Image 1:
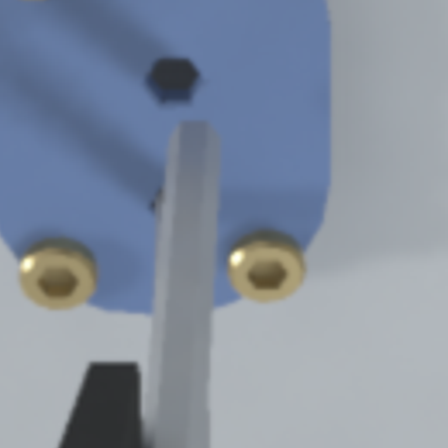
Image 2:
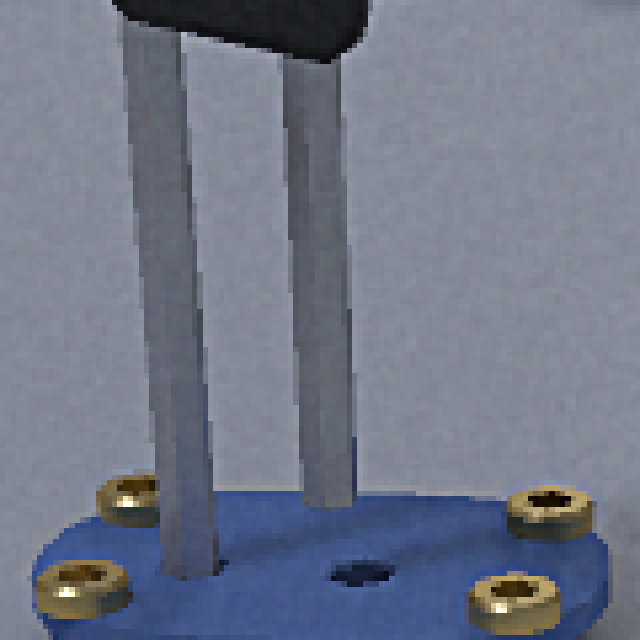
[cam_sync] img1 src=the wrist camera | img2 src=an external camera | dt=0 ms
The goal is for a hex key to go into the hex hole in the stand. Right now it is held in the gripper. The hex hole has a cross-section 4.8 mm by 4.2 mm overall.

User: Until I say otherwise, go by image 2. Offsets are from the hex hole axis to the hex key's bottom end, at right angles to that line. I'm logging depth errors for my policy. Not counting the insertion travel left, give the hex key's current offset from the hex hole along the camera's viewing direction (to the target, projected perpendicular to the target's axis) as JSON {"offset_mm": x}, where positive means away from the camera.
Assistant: {"offset_mm": -1}

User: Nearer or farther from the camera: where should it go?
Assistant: farther

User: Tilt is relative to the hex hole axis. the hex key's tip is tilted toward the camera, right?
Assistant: yes

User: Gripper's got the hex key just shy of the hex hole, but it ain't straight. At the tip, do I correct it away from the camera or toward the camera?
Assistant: Away

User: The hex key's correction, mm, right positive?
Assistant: 2 mm

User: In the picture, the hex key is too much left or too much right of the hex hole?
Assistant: Too much left

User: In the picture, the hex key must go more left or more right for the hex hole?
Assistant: More right
